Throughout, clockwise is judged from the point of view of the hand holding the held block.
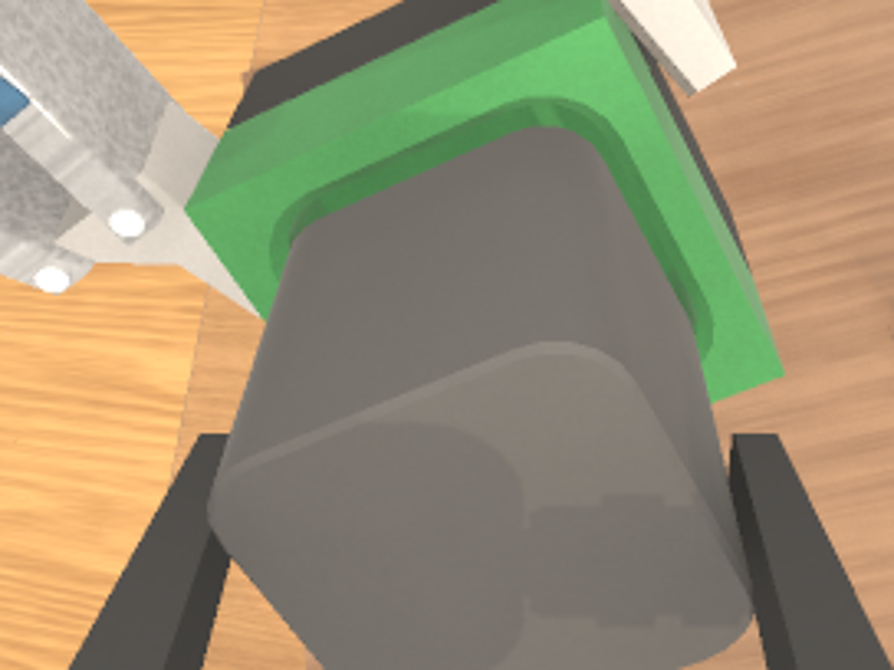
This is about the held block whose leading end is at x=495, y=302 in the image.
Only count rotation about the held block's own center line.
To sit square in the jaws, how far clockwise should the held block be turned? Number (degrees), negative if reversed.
27
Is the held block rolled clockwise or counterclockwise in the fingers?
counterclockwise
